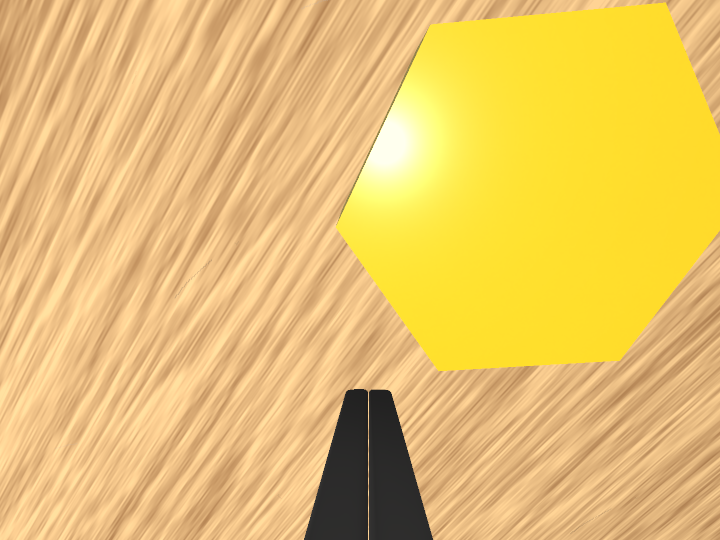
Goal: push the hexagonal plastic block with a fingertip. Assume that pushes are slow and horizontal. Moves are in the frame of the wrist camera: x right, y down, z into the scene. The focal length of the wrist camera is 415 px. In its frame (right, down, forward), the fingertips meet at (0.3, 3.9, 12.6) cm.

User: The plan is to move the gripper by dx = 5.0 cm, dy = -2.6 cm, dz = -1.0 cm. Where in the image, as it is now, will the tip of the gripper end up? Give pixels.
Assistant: (549, 313)

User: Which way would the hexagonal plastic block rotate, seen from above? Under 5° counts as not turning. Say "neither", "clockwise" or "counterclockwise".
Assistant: counterclockwise
